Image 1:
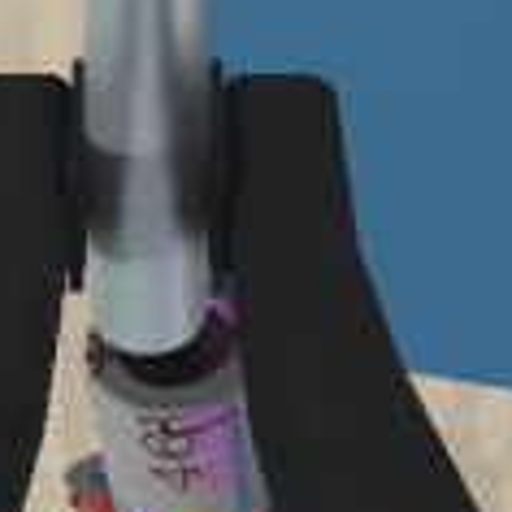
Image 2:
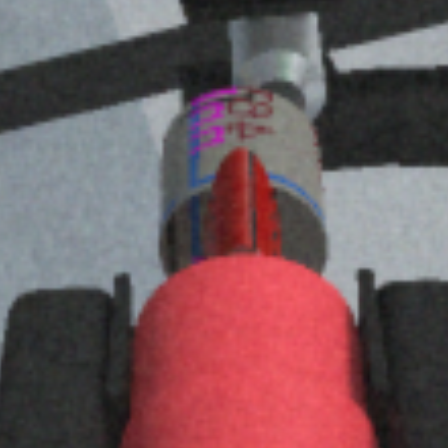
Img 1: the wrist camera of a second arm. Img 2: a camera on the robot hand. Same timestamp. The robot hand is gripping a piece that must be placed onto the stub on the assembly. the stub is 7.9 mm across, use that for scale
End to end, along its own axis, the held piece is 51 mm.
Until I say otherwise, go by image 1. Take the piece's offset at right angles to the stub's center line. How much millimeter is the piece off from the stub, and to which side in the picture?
1.8 mm to the right
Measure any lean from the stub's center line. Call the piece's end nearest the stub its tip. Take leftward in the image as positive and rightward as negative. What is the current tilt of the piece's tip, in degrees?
7°
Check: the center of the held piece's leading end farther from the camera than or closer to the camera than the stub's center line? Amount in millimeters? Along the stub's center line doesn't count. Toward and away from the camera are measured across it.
3.4 mm farther
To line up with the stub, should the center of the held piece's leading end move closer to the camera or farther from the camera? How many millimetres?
3.4 mm closer
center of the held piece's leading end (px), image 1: [174, 339]
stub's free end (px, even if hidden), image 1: [147, 326]
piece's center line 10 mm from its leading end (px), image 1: [191, 438]
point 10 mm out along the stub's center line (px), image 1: [147, 431]
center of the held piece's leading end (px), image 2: [240, 151]
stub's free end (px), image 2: [279, 102]
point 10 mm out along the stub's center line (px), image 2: [283, 160]
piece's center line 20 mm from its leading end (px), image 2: [245, 313]
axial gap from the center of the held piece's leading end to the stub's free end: 4.8 mm
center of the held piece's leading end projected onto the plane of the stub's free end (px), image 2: [239, 123]
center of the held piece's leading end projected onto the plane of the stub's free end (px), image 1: [174, 288]
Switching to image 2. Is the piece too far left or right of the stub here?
left
